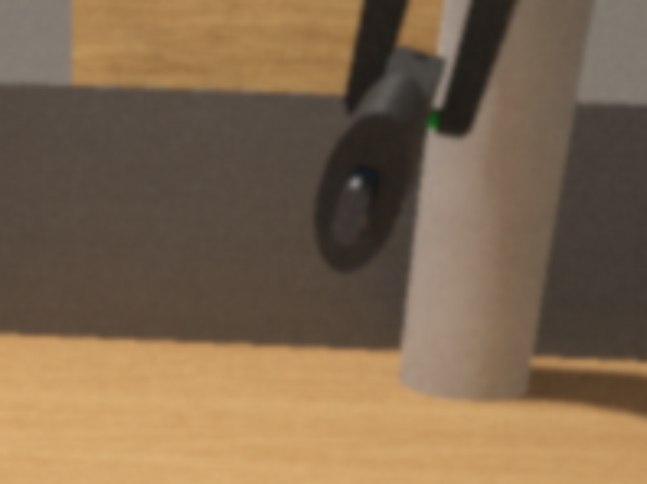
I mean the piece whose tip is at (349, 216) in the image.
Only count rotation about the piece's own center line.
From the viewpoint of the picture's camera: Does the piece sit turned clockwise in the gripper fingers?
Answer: Yes
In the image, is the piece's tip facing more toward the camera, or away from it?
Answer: Toward
